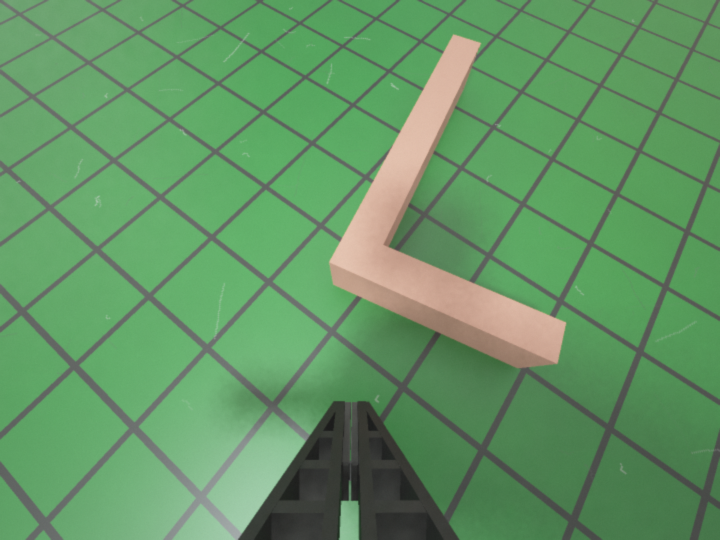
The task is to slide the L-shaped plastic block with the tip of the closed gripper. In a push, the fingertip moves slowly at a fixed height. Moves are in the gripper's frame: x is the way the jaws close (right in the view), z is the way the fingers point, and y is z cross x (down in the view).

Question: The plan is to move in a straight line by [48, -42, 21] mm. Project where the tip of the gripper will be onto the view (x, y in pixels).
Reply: [478, 281]

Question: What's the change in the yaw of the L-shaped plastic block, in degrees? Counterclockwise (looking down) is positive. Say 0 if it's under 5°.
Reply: 14
